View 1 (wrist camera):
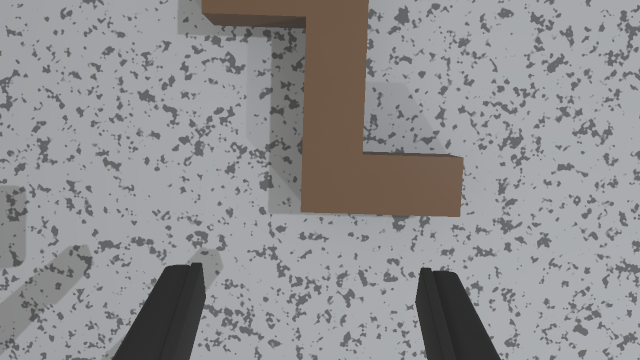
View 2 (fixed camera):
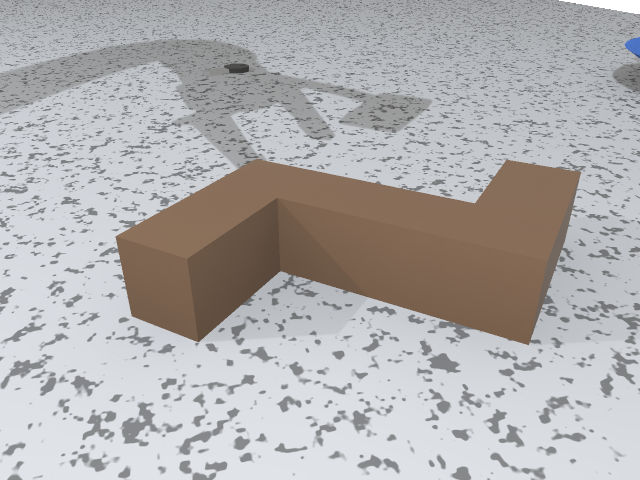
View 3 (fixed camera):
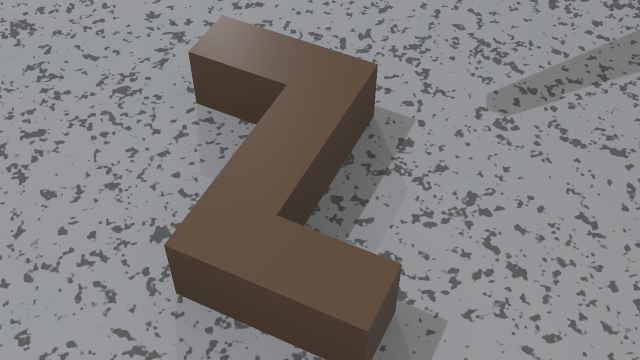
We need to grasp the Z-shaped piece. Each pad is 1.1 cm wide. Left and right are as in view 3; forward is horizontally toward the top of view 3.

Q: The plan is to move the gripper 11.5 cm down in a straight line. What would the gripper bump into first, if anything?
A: The Z-shaped piece
